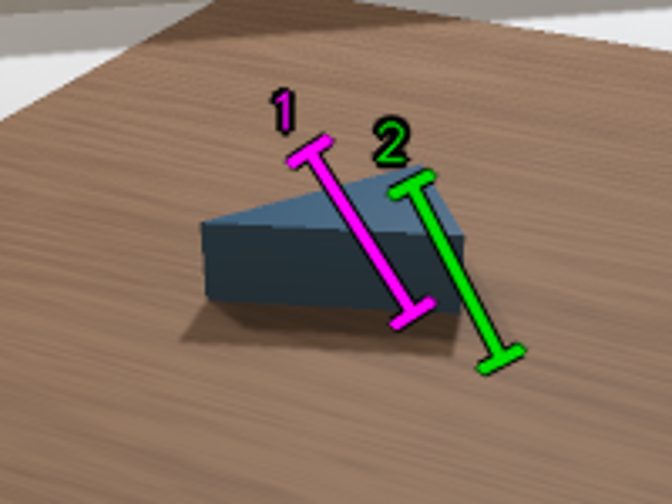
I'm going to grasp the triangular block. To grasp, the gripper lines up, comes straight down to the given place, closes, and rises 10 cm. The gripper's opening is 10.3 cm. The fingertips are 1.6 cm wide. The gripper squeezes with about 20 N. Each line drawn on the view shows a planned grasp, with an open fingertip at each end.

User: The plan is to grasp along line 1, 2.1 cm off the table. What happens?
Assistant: It's held firmly, and lifts cleanly.
